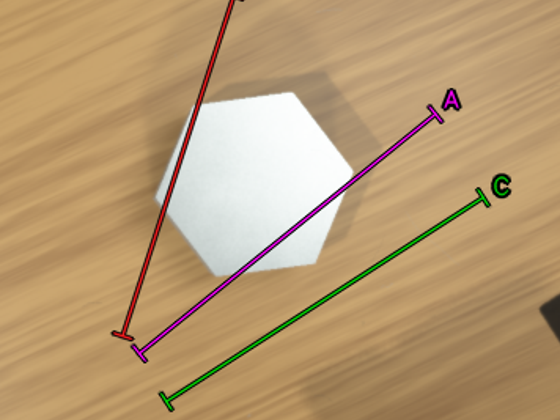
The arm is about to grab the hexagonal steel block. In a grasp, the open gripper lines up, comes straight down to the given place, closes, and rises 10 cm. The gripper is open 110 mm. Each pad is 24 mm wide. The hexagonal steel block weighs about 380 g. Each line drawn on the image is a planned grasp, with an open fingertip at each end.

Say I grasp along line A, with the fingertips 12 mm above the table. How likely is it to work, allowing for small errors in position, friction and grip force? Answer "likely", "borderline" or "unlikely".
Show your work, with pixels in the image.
Open fingertips: (139, 353) and (435, 114)
Way in: clear.
The fingers overlap it by 13 mm from their tips.
Width at the pads: 47 mm
Once gripped, the pads press on it head-on.
Weight: about 380 g
Center of mass: (249, 185), 16 mm horizontally from the middle of where it's gripped
The pads can hold that.
Answer: likely
